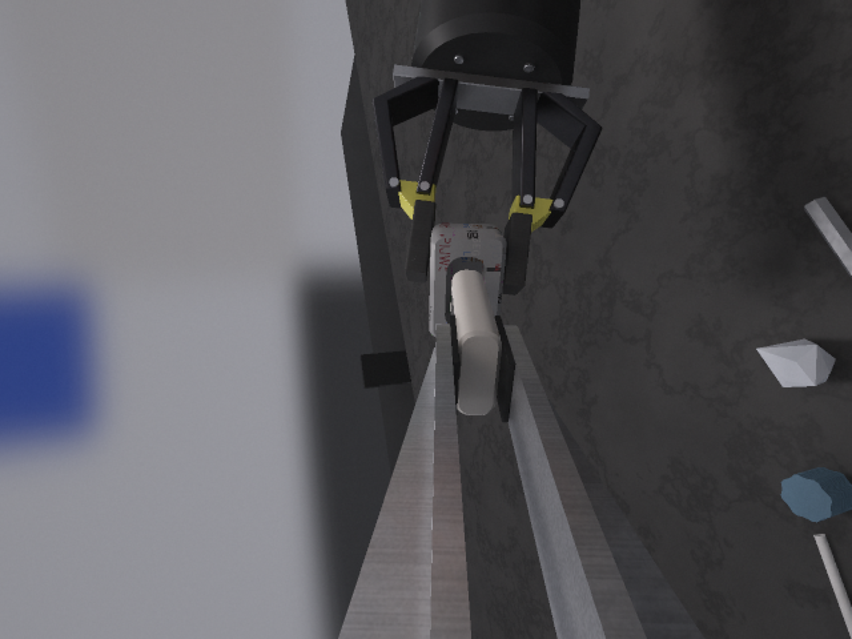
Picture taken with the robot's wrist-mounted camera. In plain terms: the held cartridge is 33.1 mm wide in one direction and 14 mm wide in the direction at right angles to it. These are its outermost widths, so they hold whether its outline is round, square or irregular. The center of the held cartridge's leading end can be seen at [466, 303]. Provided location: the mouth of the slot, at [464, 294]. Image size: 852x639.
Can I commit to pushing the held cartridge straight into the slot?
Yes. It's lined up and straight, so push it straight in.
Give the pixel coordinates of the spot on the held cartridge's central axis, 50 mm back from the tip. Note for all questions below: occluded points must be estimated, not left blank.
[475, 361]
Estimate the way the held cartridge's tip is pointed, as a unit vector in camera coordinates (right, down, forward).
[0.02, -0.44, 0.90]
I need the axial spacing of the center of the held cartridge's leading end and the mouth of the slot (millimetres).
11 mm
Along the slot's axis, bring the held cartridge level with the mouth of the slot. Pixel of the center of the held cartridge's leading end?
[464, 294]
